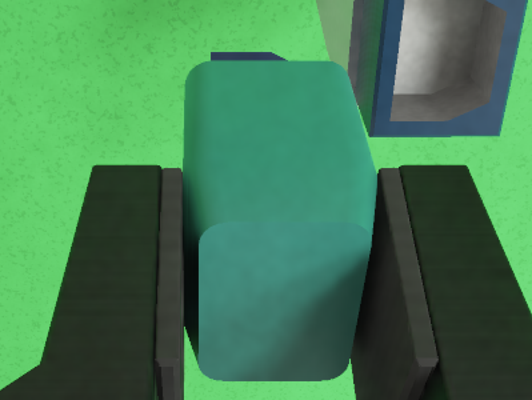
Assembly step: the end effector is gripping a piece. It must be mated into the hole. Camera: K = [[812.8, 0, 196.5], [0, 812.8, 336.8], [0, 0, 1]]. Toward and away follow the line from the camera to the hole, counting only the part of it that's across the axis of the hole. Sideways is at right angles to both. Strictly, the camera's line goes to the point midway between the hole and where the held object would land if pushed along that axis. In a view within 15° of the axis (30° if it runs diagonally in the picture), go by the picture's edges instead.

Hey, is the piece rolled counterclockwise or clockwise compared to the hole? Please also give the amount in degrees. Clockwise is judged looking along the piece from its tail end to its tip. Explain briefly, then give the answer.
Across its tip, its midline runs from (209, 110) to (305, 110)
Matched to the hole, that would run from (209, 111) to (305, 109)
So it's rolled about 1° clockwise
Answer: clockwise, 1 degree
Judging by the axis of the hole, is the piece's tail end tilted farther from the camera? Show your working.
If it were straight, the piece would be seen about 21° from end-on
It's seen about 29° from end-on
Its tail end leans 29 - 21 = 8° farther from the camera, so its tip points closer to the camera
Answer: yes
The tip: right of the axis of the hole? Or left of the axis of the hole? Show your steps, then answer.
Tip at (257, 110), hole at (447, 59)
Gap along the axis ≈ 3.9 mm
Pushed straight in, it lands at (256, 97)
Its miss has a component of 193.1 px left
Scale that way ≈ 9.86 px/mm
Offset = 193.1 / 9.86 = 19.6 mm
Answer: left
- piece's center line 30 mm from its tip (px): (278, 303)
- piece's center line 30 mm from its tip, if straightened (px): (268, 259)
